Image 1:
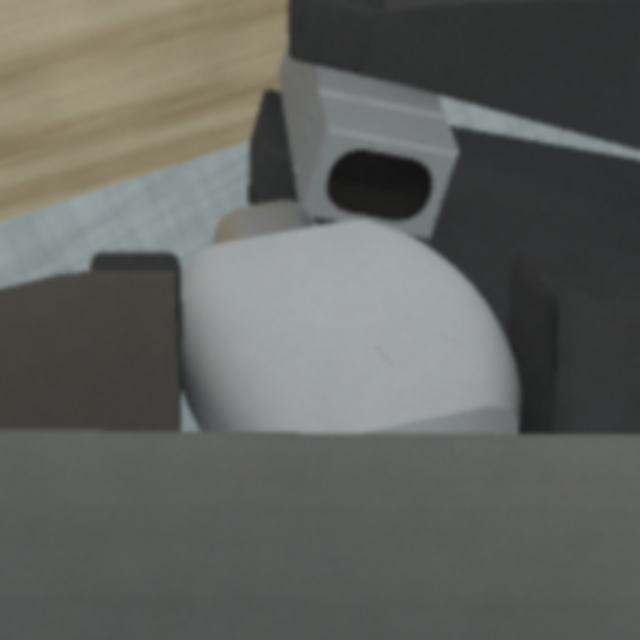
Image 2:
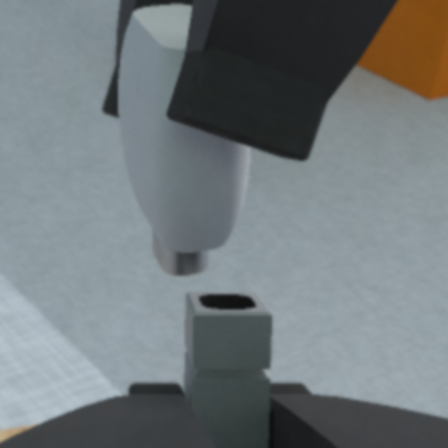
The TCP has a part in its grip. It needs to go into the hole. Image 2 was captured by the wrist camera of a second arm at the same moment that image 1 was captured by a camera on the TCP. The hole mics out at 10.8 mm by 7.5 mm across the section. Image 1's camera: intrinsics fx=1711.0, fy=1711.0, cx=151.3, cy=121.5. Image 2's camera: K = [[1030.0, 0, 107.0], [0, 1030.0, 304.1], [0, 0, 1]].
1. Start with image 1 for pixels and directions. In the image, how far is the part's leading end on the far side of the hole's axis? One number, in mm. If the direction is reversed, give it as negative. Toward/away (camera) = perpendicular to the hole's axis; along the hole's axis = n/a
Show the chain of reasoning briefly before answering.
Image 1: leading end at [260, 231], hole at [379, 185]
Image 2: leading end at [180, 259], hole at [227, 301]
Let g be the gap along the axis, d the offset away from image 1's camera, and s the offset to the right in image 1
s ≈ -12.6 mm
In image 1 it looks 1.6 mm out along the axis: 0.49 g + 0.87 d + 0.06 s = 1.6
In image 2 it looks 5.9 mm out along the axis: 0.98 g - 0.11 d - 0.18 s = 5.9
Solving: g = 3.8 mm, d = 0.6 mm
Answer: +0.6

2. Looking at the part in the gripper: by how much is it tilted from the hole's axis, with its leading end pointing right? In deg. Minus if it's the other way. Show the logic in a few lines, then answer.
Leading end at [260, 231]
30 mm back along its center line: [384, 429]
If it were straight, that would be at [280, 410]
The difference has a component of 97.8 px right
At about 11.81 px/mm, that's 97.8 / 11.81 = 8.3 mm
Its back end leans asin(8.3 / 30) = 16° that way, so its leading end points left
Answer: -16

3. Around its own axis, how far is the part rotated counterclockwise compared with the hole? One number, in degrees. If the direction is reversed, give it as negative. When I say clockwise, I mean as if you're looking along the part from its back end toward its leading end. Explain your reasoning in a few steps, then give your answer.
Across its leading end, its midline runs from [213, 239] to [305, 223]
Matched to the hole, that would run from [215, 231] to [304, 232]
So it's rolled about 12° counterclockwise
Answer: +12

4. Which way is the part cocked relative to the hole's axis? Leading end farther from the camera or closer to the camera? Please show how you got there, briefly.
Leading end at [260, 231]
30 mm back along its center line: [384, 429]
If it were straight, that would be at [280, 410]
The difference has a component of 46.5 px farther from the camera
At about 9.62 px/mm, that's 46.5 / 9.62 = 4.8 mm
Its back end leans asin(4.8 / 30) = 9° that way, so its leading end points closer to the camera
Answer: Closer
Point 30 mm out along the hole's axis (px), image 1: [421, 353]
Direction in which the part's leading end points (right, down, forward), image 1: [-0.30, -0.51, 0.80]
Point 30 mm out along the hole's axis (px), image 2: [232, 76]
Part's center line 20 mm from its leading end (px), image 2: [180, 130]
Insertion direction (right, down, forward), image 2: [0.00, 0.98, 0.21]
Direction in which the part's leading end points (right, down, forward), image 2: [0.04, 0.86, 0.51]
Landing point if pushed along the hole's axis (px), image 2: [180, 285]
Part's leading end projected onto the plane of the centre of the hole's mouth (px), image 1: [257, 212]

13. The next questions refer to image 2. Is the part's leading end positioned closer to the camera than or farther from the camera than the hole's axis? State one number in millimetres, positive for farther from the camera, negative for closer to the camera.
+10.7

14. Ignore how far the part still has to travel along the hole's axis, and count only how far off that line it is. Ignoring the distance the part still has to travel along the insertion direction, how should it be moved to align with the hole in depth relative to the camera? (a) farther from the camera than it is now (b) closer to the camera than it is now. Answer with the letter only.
b
